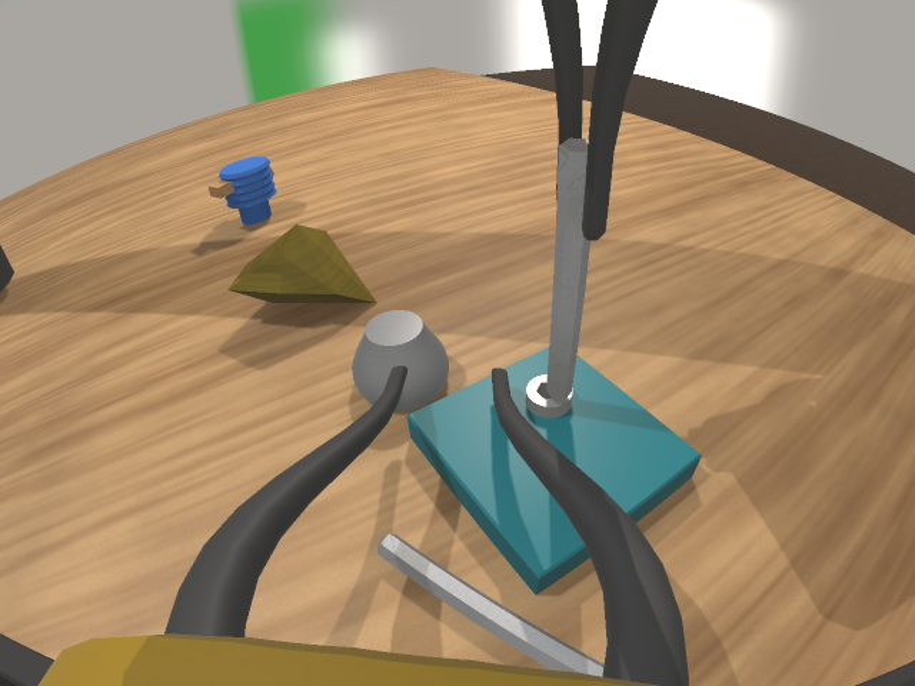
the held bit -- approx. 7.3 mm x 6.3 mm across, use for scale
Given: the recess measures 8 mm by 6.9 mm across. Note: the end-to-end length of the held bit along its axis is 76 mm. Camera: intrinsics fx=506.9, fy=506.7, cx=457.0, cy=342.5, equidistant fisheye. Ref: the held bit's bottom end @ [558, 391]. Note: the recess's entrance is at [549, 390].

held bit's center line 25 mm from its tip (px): [565, 333]
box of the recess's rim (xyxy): [536, 381, 562, 399]
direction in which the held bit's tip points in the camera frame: [0.09, 0.65, 0.76]
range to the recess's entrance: 14.8 cm
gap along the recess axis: 2 mm
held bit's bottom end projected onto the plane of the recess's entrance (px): [558, 395]
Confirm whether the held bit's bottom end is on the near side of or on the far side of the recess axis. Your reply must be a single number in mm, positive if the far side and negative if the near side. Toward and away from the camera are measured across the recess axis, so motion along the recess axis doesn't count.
-2
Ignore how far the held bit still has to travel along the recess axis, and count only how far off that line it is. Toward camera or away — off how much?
2 mm toward the camera.
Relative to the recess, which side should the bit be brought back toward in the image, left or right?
Left
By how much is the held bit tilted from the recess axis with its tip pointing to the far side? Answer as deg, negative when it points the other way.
11
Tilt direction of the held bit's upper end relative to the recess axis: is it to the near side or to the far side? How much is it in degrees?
11° to the near side
